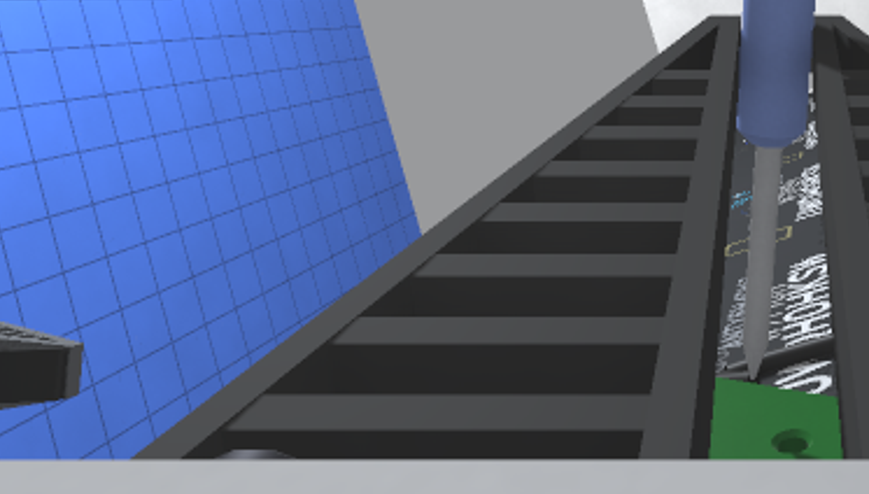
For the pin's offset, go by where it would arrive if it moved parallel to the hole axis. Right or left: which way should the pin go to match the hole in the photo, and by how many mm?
Right, 5 mm
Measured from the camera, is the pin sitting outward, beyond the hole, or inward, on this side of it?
Outward
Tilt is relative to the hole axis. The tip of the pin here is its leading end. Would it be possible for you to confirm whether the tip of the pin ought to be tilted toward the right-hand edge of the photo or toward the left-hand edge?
It ought to be tilted toward the right-hand edge.
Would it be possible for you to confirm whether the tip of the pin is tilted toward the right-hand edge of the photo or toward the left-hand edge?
It is tilted toward the left-hand edge.
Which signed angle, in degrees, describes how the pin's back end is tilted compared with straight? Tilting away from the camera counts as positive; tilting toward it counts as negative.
-4°
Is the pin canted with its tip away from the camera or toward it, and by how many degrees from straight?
Tip away from the camera, 4°
